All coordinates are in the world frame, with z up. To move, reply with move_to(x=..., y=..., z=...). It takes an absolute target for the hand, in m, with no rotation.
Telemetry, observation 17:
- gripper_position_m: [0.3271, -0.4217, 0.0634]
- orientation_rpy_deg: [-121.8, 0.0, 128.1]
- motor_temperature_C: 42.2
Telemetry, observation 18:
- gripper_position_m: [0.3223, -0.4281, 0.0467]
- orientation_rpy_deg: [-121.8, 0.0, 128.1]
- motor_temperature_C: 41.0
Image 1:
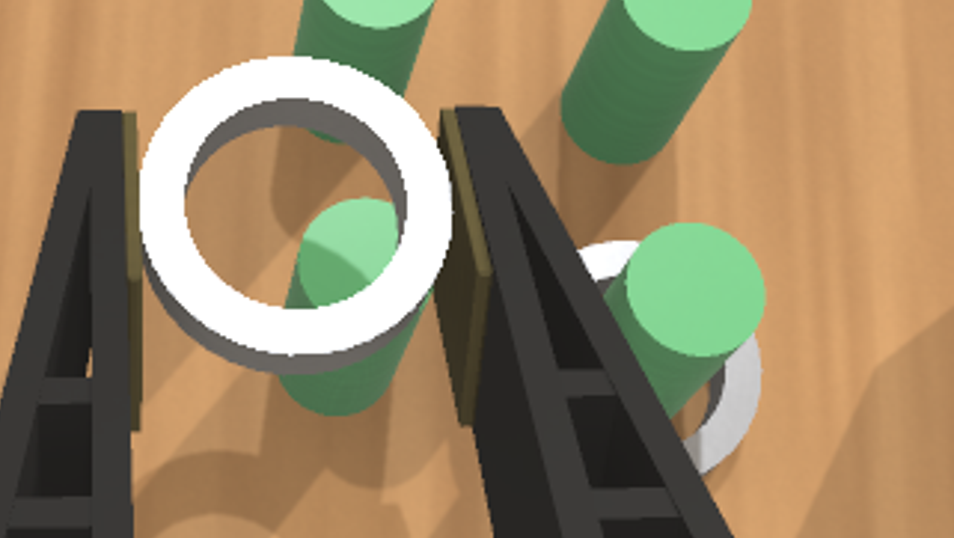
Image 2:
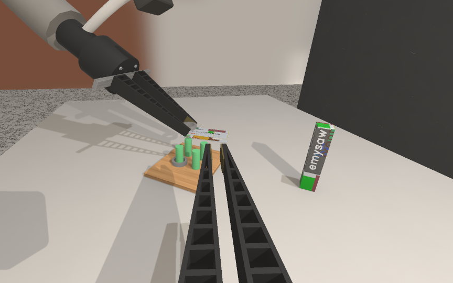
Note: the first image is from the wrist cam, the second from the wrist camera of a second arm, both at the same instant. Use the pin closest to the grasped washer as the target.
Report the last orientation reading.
[-121.8, 0.0, 128.1]

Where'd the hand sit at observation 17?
[0.3271, -0.4217, 0.0634]

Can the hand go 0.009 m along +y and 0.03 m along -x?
move_to(x=0.2923, y=-0.4191, z=0.0467)
